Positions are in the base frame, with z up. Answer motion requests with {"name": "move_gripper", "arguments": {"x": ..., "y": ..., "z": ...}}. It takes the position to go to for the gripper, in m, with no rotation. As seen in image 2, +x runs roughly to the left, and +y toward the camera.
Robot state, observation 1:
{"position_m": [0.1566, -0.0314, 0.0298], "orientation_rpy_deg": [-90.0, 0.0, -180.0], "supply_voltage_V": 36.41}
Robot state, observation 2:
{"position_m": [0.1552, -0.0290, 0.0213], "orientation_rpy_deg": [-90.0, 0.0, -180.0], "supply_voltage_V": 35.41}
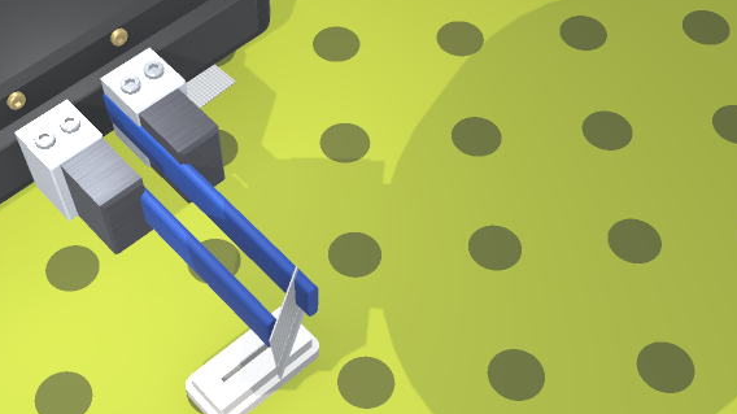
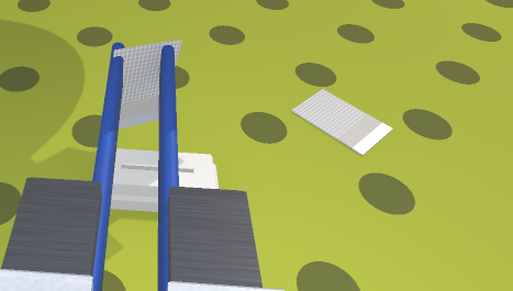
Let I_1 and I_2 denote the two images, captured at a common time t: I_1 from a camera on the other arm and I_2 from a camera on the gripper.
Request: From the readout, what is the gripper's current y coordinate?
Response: -0.0290 m
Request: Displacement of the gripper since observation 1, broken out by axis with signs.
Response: [-0.0014, 0.0024, -0.0085]
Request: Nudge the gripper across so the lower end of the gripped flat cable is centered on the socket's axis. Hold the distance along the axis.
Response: {"name": "move_gripper", "arguments": {"x": 0.1473, "y": -0.0206, "z": 0.0213}}
